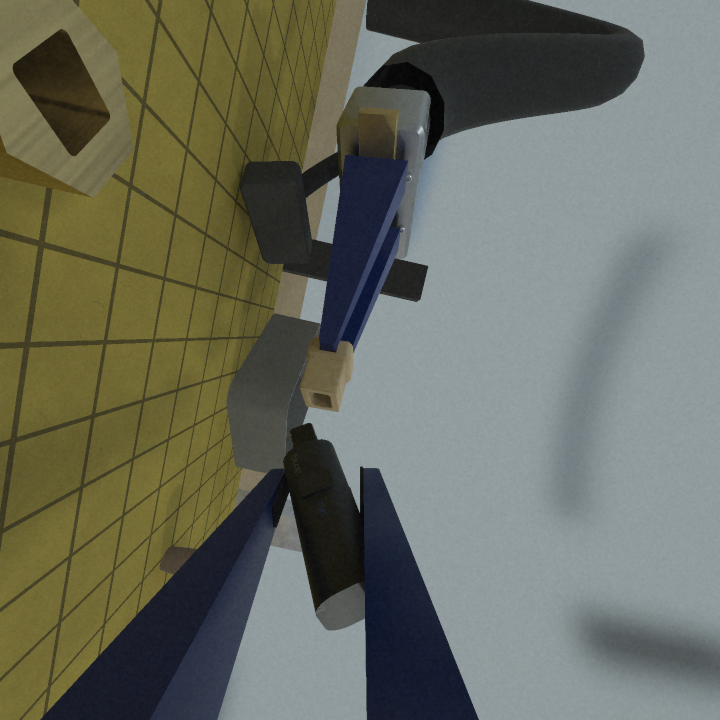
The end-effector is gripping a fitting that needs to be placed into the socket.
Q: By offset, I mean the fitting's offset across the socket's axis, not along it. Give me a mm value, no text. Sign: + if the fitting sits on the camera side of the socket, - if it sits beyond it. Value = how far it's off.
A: 4.5
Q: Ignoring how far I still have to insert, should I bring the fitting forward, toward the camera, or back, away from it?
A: I should bring it back.
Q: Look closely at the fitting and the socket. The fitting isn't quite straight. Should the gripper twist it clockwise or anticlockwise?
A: clockwise
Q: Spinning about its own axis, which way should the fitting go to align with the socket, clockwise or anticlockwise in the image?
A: It should go clockwise.
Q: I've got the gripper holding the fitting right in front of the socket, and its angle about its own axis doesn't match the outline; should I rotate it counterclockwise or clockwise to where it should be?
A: Rotate it 6° clockwise.
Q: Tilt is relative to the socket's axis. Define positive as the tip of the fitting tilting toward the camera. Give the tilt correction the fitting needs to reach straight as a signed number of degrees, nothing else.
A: 30
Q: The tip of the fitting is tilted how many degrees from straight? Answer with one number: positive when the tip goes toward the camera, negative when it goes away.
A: -30°
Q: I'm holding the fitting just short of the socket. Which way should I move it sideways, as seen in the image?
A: Right.
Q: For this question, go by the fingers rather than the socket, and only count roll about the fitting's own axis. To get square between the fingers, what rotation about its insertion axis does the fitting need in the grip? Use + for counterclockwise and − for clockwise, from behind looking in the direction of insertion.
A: -8°
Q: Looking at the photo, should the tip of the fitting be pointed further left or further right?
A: It should be pointed further right.
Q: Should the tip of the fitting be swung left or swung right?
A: It should be swung right.
